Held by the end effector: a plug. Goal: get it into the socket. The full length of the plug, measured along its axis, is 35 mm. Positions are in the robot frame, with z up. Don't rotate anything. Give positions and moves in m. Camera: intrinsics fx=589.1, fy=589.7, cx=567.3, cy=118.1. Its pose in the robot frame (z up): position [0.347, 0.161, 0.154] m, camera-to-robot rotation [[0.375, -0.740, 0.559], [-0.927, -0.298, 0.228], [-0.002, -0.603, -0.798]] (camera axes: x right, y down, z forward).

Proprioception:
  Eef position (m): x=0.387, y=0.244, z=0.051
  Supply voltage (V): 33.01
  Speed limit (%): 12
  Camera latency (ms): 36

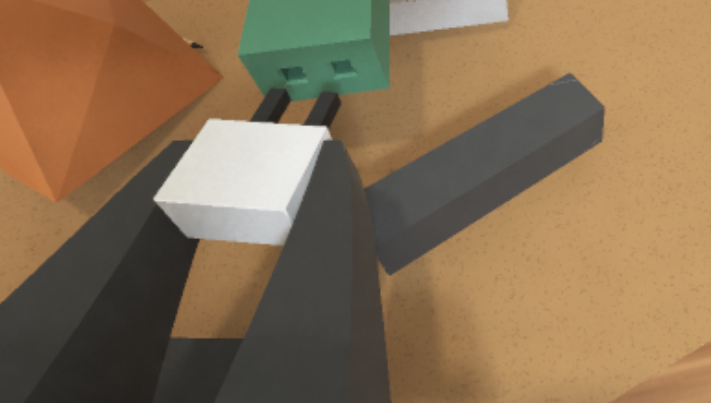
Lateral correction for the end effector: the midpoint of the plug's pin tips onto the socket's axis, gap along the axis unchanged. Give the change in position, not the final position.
x=0.000, y=0.000, z=-0.006

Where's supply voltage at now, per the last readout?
33.01 V
